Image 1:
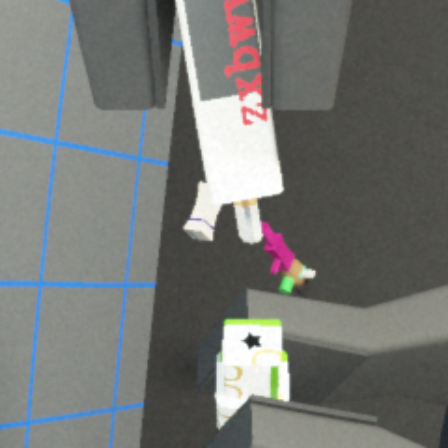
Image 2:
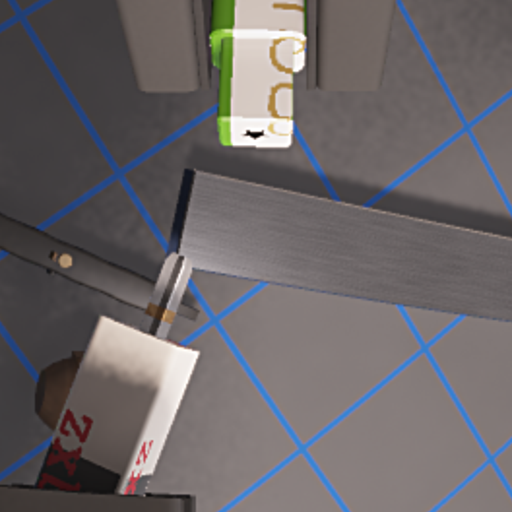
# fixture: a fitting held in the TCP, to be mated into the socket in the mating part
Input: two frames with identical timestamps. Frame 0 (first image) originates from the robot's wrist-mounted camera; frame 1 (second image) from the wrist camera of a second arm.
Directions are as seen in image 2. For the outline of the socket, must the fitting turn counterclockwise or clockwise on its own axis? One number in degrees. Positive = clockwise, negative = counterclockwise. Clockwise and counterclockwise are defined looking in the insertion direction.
9
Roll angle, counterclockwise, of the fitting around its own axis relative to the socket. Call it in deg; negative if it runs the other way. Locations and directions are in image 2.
9
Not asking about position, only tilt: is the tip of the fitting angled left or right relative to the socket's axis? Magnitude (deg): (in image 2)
19° right
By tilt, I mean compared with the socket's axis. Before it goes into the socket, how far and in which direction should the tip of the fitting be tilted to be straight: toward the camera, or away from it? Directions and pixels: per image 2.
9° away from the camera
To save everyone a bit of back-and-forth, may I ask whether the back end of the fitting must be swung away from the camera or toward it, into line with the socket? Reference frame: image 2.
Toward
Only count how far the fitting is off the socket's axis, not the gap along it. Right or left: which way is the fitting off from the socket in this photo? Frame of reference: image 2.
It's off to the left.
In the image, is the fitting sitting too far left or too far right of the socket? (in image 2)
Left
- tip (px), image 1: (252, 239)
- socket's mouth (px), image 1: (252, 340)
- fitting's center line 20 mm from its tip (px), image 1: (234, 125)
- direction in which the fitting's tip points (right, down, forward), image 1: [0.13, 0.90, 0.42]
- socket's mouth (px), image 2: (254, 134)
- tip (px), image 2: (180, 255)
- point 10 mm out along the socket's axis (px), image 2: (252, 210)
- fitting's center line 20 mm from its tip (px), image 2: (122, 406)
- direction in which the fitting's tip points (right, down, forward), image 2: [0.35, -0.91, 0.22]
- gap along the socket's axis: 16 mm
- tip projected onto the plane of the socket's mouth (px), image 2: (187, 132)
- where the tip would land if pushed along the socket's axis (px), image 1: (252, 299)
